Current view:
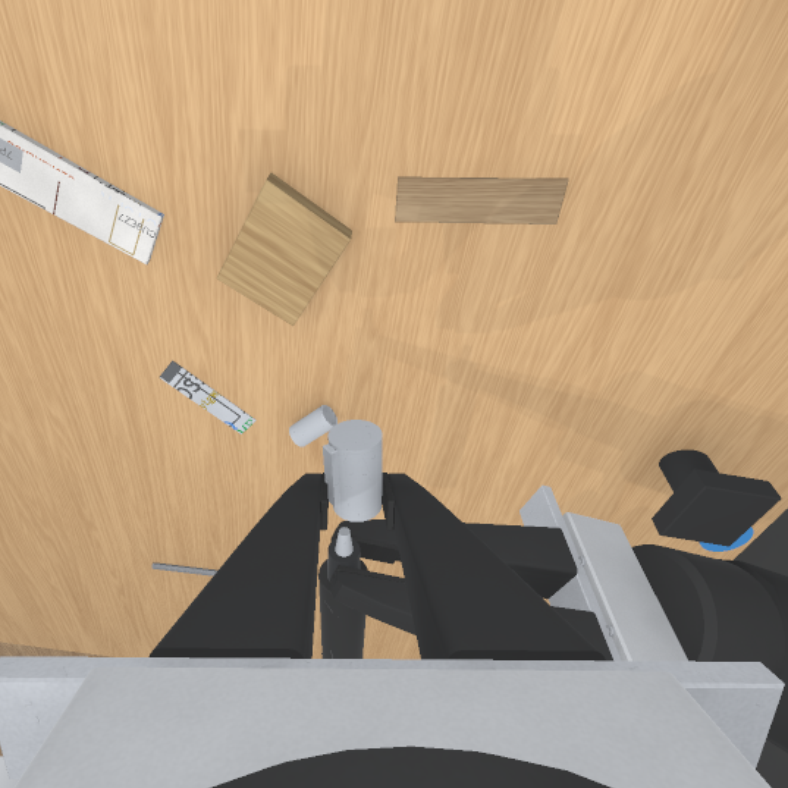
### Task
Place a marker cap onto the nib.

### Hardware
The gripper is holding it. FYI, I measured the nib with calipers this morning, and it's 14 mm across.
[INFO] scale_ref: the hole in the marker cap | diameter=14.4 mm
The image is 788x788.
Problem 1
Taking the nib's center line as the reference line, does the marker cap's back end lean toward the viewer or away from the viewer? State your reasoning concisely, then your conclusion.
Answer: If it were straight, the marker cap would be seen about 41° from end-on
It's seen about 47° from end-on
Its back end leans 47 - 41 = 6° away from the viewer, so its leading end points toward the viewer
So: Away
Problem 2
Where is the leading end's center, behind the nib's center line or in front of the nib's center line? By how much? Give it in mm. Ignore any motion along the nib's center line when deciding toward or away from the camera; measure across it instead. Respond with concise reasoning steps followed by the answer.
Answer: Leading end at [357, 505], nib at [344, 531]
Gap along the axis ≈ 7.0 mm
Pushed straight on, it lands at [356, 517]
Its miss has a component of 14.5 px away from the viewer
Scale that way ≈ 2.04 px/mm
Offset = 14.5 / 2.04 = 7.1 mm
So: Behind, 7.1 mm
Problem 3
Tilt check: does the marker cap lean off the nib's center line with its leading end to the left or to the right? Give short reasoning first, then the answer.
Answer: Leading end at [357, 505]
30 mm back along its center line: [355, 440]
If it were straight, that would be at [359, 446]
The difference has a component of 4.7 px to the left
At about 2.96 px/mm, that's 4.7 / 2.96 = 1.6 mm
Its back end leans asin(1.6 / 30) = 3° that way, so its leading end points to the right
So: Right
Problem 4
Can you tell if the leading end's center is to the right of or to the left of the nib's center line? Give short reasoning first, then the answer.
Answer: Leading end at [357, 505], nib at [344, 531]
Gap along the axis ≈ 7.0 mm
Pushed straight on, it lands at [356, 517]
Its miss has a component of 12.1 px to the right
Scale that way ≈ 2.62 px/mm
Offset = 12.1 / 2.62 = 4.6 mm
So: Right
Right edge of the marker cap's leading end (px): [381, 505]
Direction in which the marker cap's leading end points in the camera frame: [0.06, 0.79, 0.62]
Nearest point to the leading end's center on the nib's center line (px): [344, 519]
